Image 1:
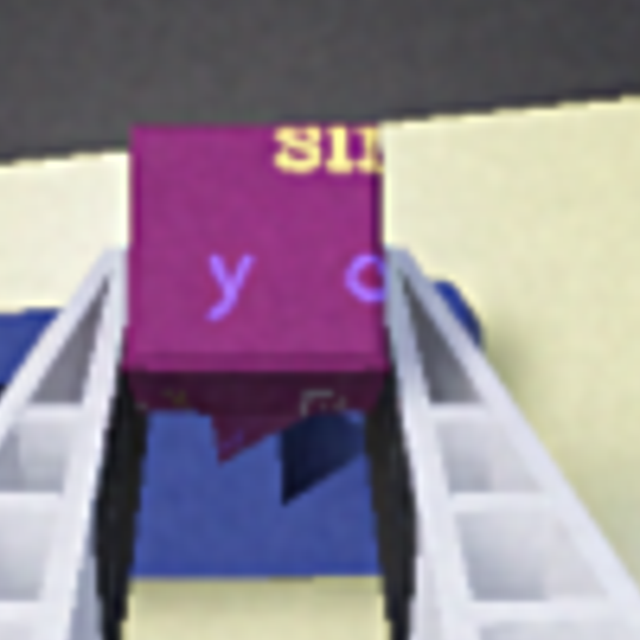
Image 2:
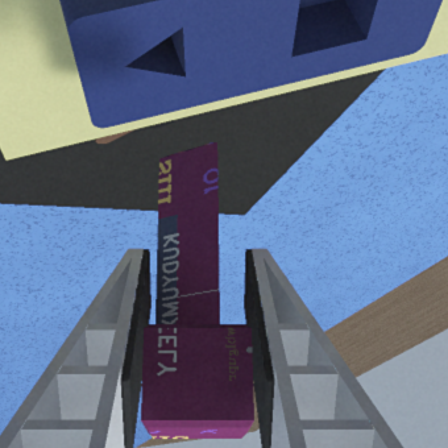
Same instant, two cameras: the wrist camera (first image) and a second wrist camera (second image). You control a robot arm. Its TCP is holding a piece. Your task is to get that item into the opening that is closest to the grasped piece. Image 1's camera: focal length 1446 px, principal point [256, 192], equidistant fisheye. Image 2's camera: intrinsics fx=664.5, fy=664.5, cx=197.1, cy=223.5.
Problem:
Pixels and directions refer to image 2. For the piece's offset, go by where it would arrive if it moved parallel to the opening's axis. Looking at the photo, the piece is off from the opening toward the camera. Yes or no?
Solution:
No

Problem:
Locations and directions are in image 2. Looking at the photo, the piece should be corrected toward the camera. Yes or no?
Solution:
Yes

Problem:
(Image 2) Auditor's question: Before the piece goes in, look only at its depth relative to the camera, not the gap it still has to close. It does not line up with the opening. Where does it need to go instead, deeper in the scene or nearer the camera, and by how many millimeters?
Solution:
Nearer the camera, 2 mm

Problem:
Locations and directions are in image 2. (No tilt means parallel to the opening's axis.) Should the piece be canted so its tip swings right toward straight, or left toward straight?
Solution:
Left

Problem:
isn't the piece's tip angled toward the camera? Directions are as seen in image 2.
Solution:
yes

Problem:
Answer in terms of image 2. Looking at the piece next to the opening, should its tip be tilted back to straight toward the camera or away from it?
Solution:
Its tip should be tilted back away from the camera.
